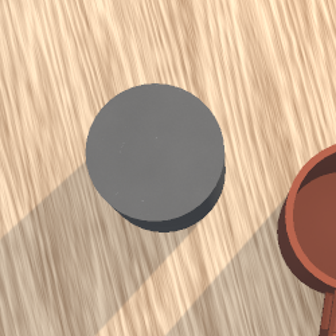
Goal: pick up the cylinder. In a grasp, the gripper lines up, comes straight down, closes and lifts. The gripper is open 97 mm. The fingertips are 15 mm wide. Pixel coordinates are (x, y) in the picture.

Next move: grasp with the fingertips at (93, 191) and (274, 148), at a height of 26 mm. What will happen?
It's held firmly, and lifts cleanly.
